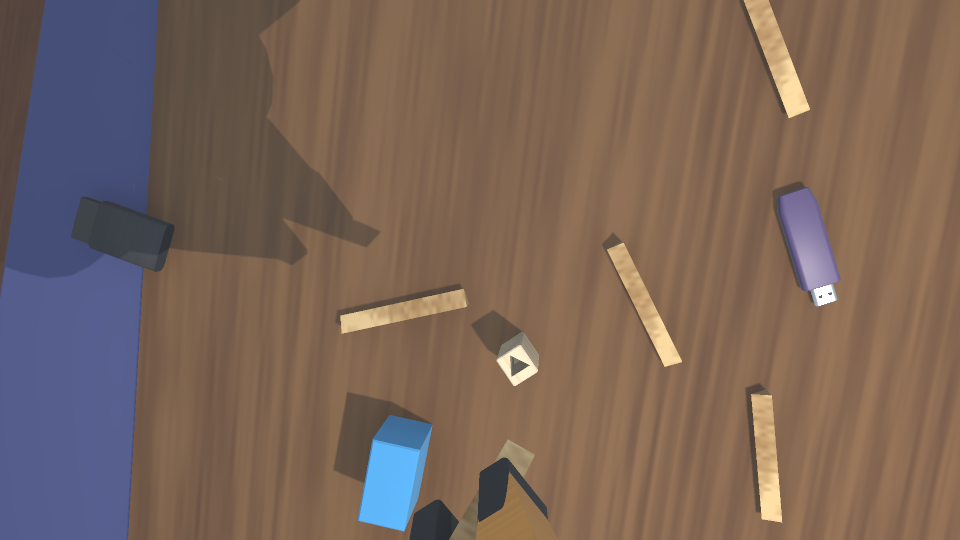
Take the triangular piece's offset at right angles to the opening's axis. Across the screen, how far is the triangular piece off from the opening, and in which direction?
4 mm to the right

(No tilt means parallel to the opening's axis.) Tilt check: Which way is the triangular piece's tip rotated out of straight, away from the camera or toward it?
The tip is rotated 10° toward the camera.

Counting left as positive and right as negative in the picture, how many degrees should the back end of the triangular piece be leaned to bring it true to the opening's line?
-11°
